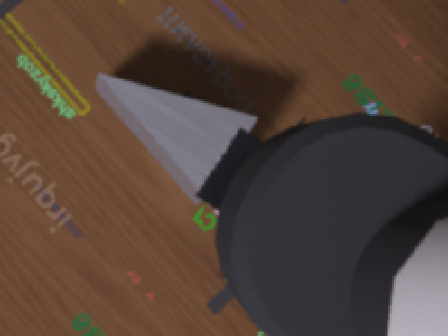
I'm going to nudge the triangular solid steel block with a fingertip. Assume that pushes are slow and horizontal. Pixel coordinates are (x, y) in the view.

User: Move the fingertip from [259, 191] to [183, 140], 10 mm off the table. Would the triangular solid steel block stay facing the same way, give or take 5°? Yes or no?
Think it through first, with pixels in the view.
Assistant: In the view, it goes mostly left.
The center of mass is at [182, 135]. Projected to the push's height, it's at [179, 138].
The push's line passes through the center of mass.
Pushing left, through the center of mass, slides it with almost no turn.
Answer: Yes
